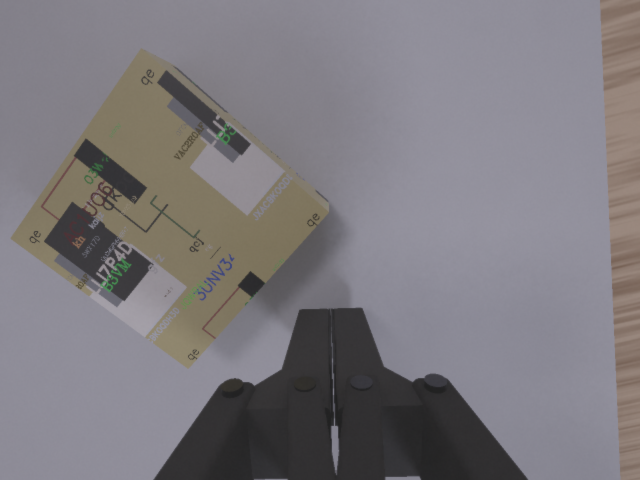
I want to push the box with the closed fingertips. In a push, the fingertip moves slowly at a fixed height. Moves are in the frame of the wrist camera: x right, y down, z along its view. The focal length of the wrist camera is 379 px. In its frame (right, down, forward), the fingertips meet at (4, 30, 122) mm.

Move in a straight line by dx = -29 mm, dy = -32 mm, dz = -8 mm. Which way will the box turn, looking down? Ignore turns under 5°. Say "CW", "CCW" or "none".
CCW

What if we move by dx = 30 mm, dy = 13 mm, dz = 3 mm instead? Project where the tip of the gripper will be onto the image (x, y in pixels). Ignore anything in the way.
(422, 369)
